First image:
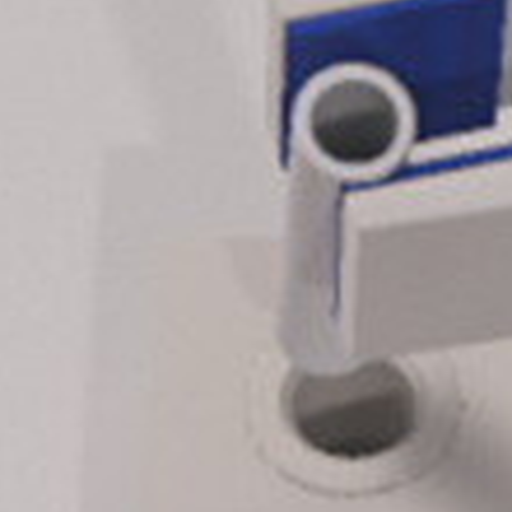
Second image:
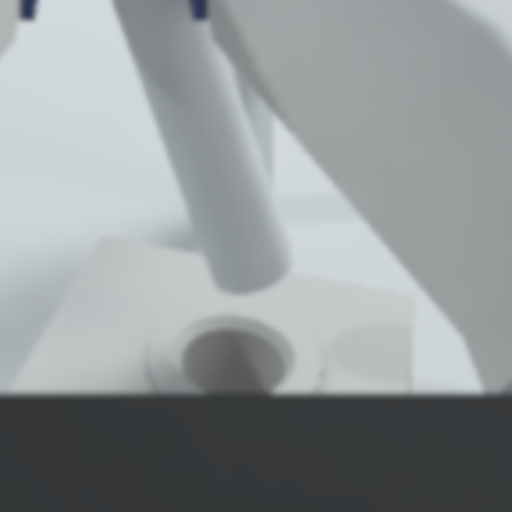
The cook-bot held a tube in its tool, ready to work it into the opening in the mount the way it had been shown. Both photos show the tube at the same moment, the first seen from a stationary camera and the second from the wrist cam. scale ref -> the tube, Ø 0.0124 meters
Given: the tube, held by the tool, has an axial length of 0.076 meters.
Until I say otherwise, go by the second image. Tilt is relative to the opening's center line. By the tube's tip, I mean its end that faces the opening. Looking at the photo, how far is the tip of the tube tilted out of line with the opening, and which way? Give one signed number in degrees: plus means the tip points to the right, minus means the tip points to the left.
19°
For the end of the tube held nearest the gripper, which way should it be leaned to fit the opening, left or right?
right
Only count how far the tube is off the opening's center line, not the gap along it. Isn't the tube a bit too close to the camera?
No
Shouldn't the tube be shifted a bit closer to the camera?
Yes
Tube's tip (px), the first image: [327, 323]
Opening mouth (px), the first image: [353, 400]
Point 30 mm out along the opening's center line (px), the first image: [339, 253]
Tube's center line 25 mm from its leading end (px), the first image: [335, 263]
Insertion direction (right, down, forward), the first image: [-0.02, 0.51, 0.86]
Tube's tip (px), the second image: [253, 265]
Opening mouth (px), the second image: [233, 354]
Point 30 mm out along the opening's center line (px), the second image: [236, 156]
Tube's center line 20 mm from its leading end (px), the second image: [208, 139]
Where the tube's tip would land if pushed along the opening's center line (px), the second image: [251, 347]
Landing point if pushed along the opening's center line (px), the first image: [333, 384]
